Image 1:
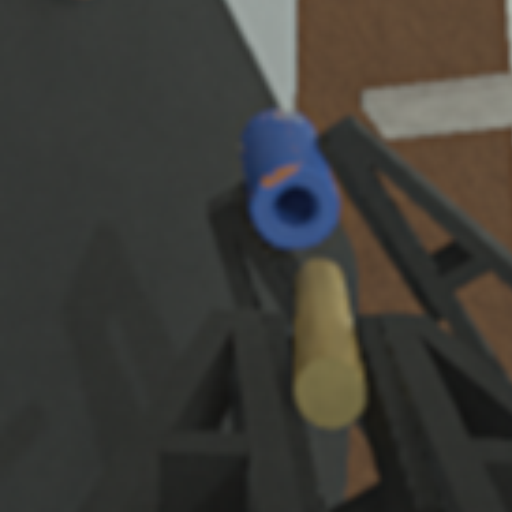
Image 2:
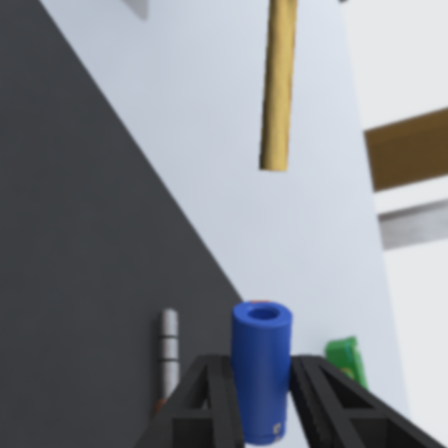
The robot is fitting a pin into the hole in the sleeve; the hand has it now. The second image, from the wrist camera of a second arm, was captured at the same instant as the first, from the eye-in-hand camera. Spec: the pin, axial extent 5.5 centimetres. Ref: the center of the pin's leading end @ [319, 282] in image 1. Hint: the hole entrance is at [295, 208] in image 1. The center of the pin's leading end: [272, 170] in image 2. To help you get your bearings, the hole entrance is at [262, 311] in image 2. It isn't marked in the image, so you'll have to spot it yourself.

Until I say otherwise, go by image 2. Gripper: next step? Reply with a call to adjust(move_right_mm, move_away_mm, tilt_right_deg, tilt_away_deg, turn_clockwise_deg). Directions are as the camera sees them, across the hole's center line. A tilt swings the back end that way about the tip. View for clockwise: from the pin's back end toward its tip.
adjust(-0.8, -1.7, -1, -16, 0)
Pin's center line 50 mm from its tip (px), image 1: [328, 377]
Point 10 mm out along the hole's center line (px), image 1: [302, 236]
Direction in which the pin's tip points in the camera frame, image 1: [0.13, 0.06, 0.99]
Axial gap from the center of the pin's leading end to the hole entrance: 29 mm
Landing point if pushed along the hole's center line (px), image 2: [266, 308]
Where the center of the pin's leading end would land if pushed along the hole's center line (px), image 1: [295, 196]
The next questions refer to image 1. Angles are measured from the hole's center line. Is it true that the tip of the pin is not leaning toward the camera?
Yes
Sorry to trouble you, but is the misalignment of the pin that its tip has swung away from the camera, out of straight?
Yes
